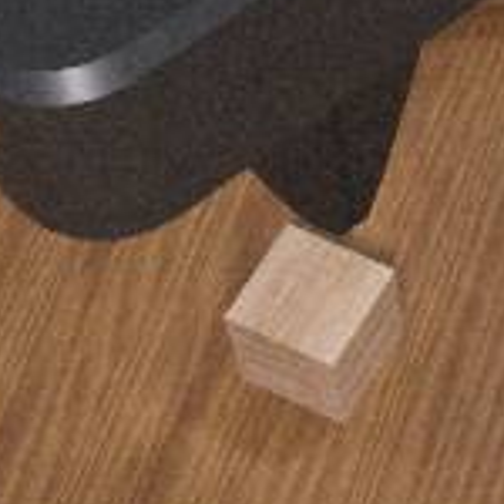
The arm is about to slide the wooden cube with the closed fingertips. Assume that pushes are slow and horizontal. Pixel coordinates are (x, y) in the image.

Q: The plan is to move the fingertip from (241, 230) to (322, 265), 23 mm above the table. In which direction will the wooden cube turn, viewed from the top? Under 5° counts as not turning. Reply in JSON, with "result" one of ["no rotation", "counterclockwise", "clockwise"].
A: {"result": "clockwise"}

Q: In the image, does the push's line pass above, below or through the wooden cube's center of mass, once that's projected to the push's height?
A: Above it

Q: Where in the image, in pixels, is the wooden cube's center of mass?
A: (316, 325)
